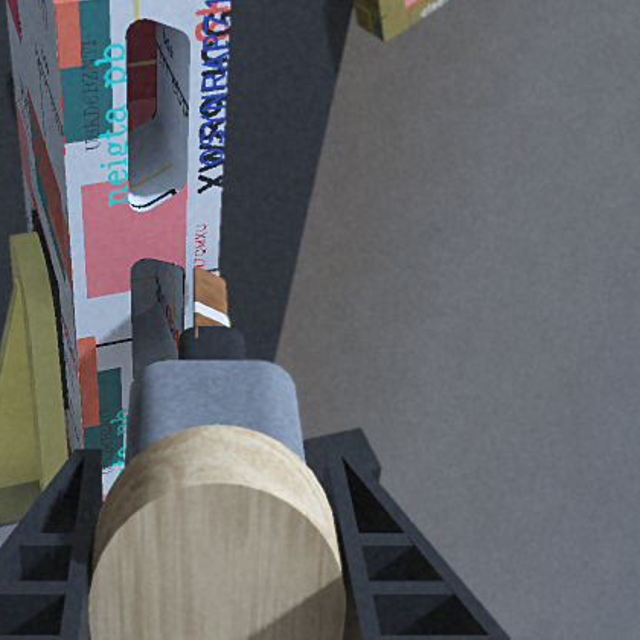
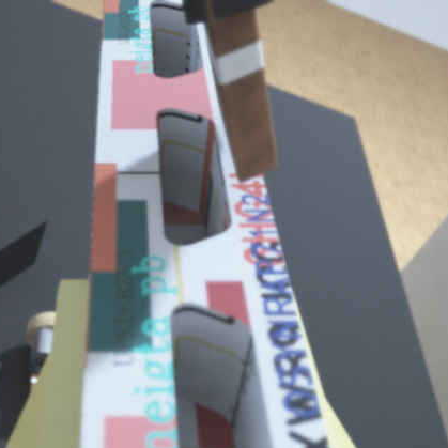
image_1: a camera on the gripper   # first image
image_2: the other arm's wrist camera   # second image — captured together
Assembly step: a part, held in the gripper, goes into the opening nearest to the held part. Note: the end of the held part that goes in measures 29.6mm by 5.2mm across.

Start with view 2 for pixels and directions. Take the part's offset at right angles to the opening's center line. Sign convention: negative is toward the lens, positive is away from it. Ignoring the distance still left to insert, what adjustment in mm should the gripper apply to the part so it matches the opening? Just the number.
-1.4
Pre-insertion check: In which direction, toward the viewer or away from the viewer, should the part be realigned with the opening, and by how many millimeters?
Toward the viewer, 1.4 mm
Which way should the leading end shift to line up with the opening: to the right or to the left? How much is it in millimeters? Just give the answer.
7.2 mm left
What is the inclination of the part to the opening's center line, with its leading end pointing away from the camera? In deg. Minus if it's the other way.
-11
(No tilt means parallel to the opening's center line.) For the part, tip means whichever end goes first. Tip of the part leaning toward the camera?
Yes
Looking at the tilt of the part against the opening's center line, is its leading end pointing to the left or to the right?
Right
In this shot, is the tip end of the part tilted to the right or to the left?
It's tilted to the right.
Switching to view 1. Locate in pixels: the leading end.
(208, 340)
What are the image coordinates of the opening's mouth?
(158, 329)
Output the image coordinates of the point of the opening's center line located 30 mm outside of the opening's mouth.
(209, 472)
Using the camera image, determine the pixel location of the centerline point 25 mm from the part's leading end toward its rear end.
(211, 435)
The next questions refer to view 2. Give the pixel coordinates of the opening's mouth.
(191, 168)
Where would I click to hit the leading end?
(246, 139)
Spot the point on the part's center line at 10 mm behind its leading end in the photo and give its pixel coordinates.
(234, 66)
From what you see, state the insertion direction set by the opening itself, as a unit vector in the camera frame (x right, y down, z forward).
[0.00, 0.68, 0.74]
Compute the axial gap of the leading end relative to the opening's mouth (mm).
4.6
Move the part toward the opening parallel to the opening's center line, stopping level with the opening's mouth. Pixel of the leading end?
(242, 168)
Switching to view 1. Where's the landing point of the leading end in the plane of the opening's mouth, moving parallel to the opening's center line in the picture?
(200, 321)
